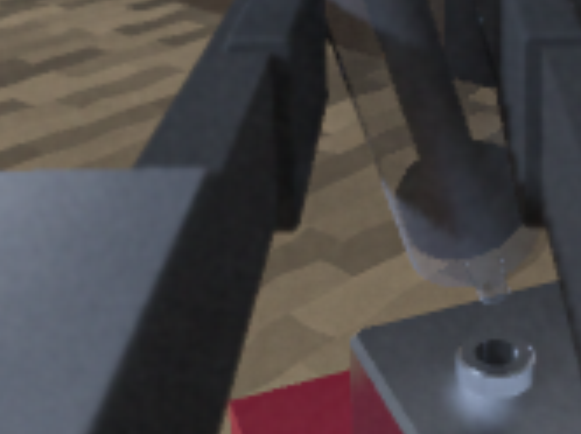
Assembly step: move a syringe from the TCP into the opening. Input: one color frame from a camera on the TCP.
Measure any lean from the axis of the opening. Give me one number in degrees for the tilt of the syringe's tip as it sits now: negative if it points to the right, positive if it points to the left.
-14.1°
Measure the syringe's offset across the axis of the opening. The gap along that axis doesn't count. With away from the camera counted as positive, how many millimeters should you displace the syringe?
-5 mm
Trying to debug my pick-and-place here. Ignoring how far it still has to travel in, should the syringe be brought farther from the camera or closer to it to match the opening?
Closer
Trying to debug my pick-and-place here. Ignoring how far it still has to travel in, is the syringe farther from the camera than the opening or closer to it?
Farther
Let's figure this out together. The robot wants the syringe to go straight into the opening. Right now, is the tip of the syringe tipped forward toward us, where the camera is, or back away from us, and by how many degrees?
Back away from us, 14.8 degrees.
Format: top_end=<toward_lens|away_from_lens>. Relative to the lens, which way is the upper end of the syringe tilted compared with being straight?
top_end=toward_lens
